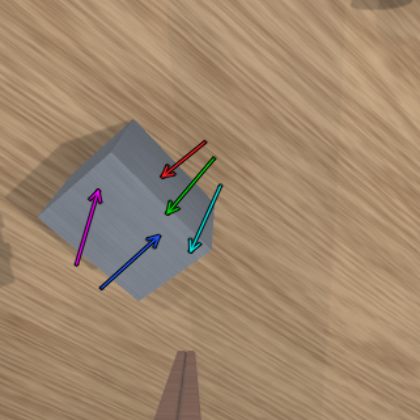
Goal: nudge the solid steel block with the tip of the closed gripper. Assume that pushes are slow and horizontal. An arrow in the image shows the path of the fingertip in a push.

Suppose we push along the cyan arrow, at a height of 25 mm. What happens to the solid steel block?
It slides, and turns clockwise by about 30° (seen from above).
